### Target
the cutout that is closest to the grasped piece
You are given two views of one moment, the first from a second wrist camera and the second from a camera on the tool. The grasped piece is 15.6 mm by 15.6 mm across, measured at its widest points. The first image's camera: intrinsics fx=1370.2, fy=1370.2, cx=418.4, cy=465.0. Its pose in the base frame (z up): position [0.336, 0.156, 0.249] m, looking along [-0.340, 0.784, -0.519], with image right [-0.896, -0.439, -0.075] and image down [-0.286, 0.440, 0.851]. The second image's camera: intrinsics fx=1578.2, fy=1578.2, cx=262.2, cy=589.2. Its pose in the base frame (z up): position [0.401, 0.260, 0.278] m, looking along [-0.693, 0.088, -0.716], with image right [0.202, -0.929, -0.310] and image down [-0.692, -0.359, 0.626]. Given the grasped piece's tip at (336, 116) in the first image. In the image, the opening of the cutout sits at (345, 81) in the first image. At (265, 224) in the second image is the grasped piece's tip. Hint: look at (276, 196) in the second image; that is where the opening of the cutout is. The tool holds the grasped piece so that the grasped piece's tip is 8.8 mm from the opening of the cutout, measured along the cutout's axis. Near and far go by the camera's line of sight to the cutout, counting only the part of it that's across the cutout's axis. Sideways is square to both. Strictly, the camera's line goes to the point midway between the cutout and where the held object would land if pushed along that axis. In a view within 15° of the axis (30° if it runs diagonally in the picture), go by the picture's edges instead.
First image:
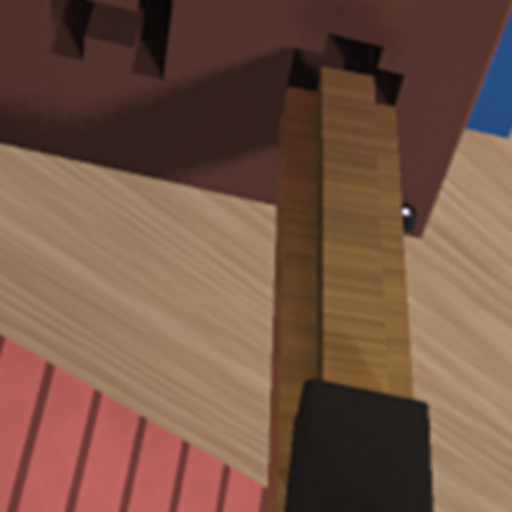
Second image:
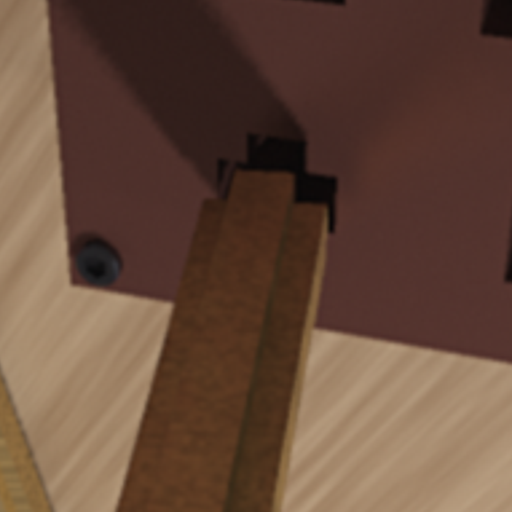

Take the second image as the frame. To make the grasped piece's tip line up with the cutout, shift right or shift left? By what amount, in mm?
1 mm left
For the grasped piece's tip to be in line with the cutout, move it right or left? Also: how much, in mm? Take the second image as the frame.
1 mm left
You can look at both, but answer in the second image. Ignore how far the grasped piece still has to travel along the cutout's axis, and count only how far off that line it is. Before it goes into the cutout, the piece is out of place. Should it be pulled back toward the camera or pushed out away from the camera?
Pushed out
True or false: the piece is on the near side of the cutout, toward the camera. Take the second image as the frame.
True
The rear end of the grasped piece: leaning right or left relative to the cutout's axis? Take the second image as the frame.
Right
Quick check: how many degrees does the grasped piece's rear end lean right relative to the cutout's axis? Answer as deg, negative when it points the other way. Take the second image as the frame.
12
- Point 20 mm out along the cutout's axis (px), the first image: (330, 181)
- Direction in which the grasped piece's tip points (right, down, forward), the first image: [-0.05, -0.76, 0.65]
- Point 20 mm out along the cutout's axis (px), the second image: (226, 269)
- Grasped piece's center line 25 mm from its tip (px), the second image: (239, 342)
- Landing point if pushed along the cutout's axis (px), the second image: (286, 193)
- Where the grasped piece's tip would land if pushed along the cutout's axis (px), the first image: (343, 73)
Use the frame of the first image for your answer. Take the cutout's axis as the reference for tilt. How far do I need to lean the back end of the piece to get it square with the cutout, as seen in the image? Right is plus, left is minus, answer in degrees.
-5°
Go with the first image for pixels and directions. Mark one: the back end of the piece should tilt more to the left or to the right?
left
